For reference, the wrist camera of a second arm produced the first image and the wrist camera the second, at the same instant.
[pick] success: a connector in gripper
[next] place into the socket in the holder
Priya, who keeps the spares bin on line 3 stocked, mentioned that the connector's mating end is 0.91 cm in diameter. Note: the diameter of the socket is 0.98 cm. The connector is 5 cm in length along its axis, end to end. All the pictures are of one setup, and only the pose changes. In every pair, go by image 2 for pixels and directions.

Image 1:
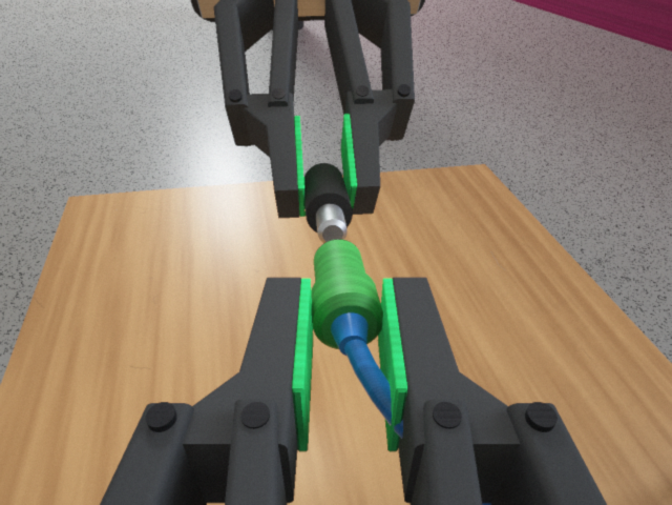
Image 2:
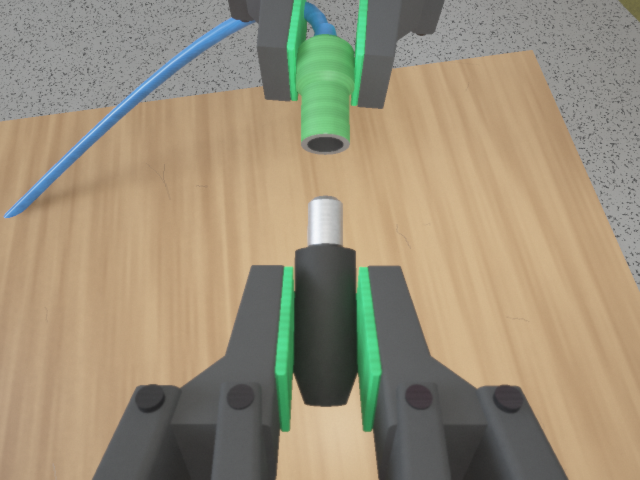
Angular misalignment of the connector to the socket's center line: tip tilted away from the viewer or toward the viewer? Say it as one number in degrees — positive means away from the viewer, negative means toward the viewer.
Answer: 0
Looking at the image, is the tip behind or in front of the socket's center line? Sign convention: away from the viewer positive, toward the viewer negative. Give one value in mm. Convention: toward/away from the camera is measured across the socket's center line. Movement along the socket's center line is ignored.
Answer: 0.0
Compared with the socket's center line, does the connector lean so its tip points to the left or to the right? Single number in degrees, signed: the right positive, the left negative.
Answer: 0
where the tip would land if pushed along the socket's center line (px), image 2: (325, 144)

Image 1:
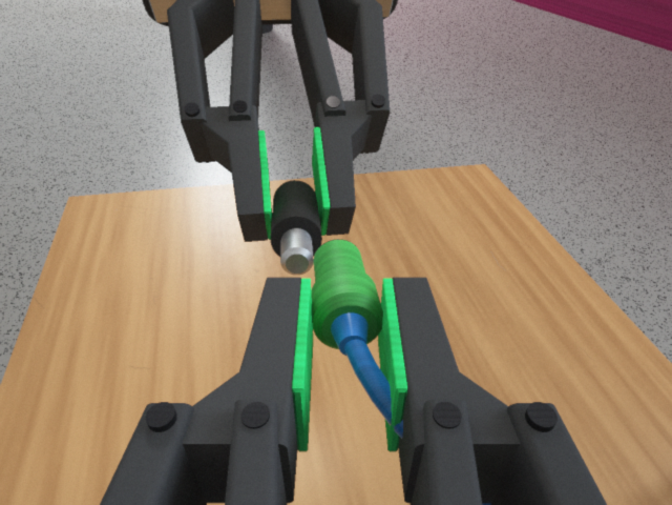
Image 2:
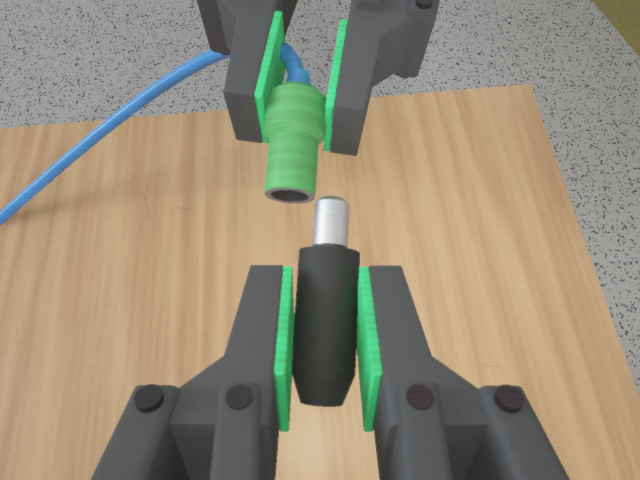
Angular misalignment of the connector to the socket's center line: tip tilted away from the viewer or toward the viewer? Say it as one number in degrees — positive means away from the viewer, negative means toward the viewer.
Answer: 0
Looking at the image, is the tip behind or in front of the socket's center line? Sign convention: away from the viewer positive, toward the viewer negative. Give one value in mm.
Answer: 0.2
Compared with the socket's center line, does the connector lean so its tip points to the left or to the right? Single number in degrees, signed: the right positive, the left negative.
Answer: 0
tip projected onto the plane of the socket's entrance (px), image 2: (332, 199)

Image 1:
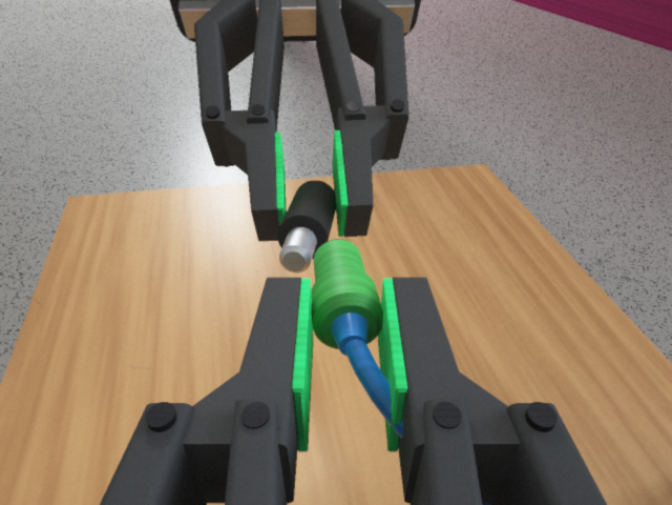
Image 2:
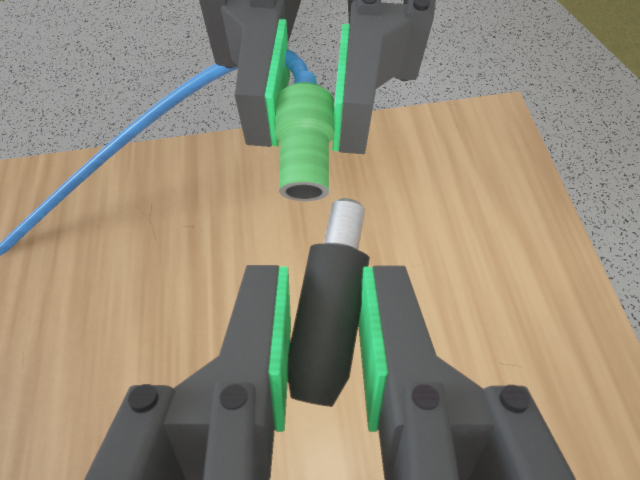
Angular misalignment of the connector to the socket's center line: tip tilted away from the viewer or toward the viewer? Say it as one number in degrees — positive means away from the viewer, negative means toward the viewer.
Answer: 0
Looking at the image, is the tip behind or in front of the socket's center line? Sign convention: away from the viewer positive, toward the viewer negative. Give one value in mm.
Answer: 1.5
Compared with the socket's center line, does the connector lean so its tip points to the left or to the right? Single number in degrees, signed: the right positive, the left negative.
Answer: 11
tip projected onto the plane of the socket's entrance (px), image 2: (349, 193)

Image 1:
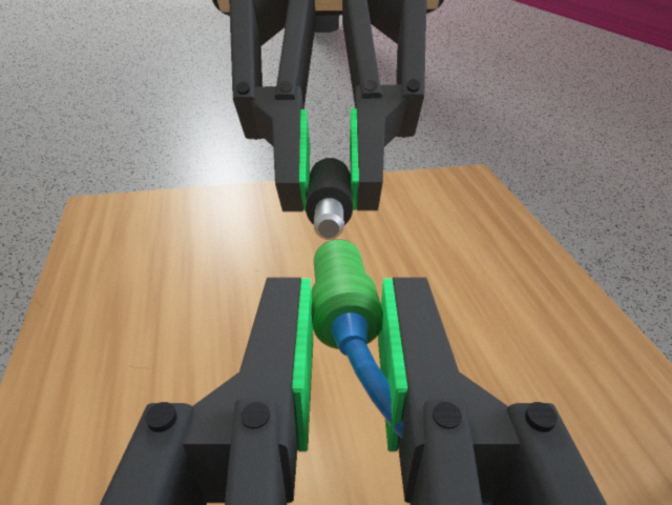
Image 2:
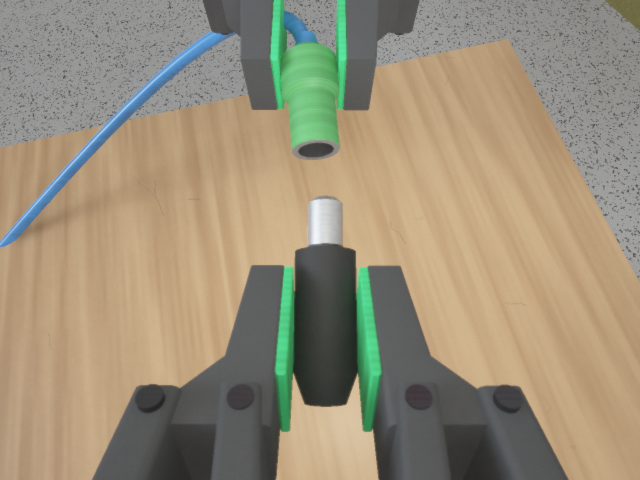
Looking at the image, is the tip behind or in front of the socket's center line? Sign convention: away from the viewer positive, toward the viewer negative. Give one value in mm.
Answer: -2.2
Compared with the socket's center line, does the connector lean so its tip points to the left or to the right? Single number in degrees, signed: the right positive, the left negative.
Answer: 5
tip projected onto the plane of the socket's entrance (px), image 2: (320, 146)
